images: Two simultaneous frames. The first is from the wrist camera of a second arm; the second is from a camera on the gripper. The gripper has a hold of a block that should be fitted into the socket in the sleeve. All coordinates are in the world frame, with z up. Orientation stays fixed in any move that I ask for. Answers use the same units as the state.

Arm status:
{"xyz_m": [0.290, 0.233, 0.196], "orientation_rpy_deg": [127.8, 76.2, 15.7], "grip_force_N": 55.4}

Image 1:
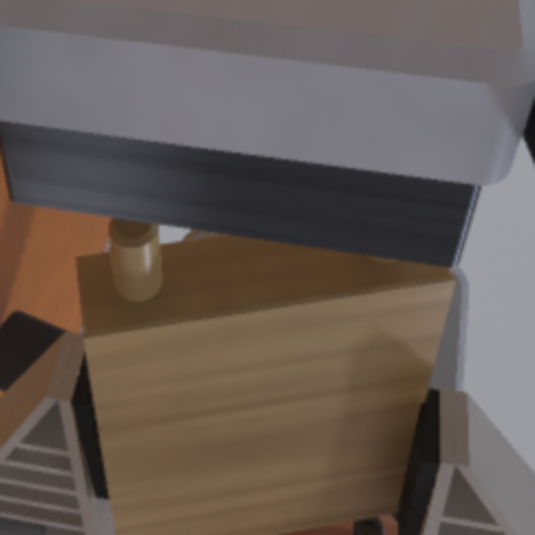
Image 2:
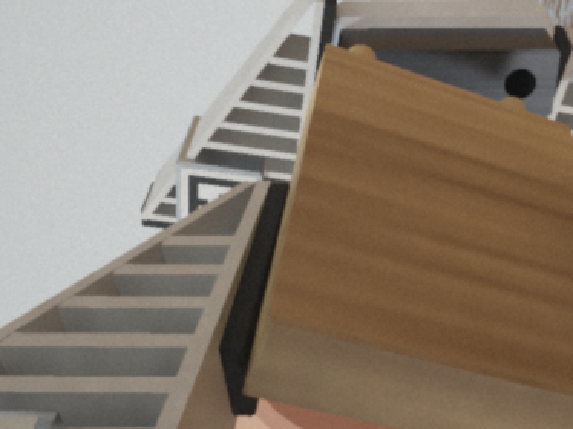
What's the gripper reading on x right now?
0.290
